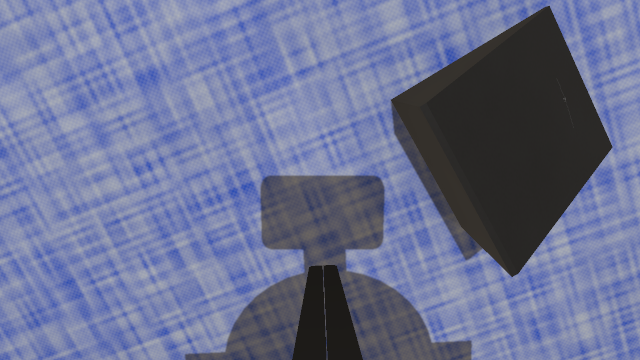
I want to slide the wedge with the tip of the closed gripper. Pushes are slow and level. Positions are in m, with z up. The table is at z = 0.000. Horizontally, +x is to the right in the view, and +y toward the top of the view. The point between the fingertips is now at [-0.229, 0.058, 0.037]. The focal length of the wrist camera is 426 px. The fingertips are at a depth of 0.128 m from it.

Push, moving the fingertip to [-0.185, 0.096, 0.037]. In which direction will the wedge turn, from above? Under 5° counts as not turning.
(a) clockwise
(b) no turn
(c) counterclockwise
a
